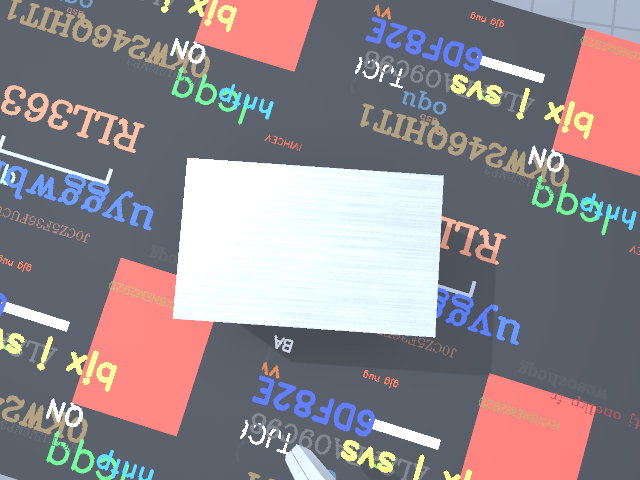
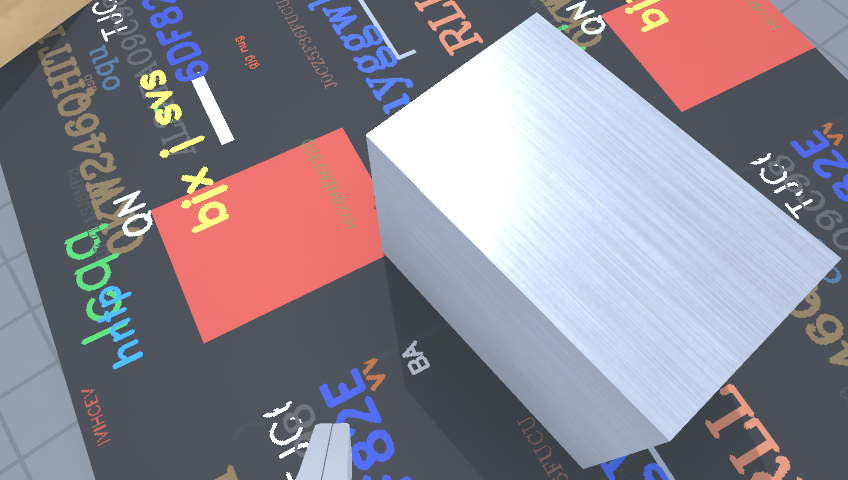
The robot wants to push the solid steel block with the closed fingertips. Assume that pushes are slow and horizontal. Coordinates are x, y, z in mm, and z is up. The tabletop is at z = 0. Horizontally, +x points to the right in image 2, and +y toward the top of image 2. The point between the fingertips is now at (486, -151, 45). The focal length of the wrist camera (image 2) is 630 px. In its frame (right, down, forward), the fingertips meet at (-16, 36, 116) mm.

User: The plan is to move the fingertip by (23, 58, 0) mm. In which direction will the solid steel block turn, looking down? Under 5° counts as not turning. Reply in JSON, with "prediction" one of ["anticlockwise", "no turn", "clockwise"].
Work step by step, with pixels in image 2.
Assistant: The push goes from (334, 436) to (455, 162).
In image 2, it goes mostly up.
The center of mass is at (561, 254). Projected to the push's height, it's at (576, 226).
The push's line passes left of the center of mass.
Pushing up, left of the center of mass, turns it clockwise.
Answer: {"prediction": "clockwise"}
